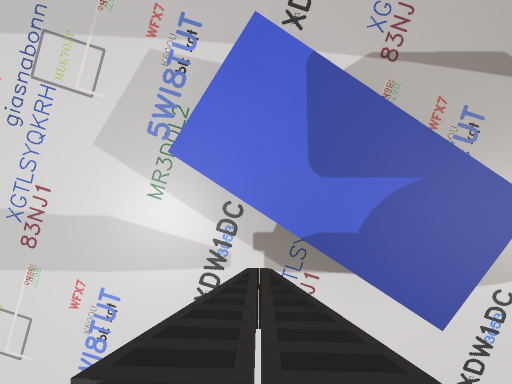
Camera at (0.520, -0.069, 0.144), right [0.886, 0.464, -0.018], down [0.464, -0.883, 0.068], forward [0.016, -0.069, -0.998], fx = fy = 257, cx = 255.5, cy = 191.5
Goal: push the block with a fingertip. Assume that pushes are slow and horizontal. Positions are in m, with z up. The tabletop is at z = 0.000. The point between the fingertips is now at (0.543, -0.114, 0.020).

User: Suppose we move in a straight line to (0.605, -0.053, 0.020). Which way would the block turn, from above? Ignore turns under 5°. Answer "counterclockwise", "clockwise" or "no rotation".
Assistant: counterclockwise

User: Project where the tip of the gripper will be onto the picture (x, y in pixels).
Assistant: (432, 226)

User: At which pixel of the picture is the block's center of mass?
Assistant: (332, 176)
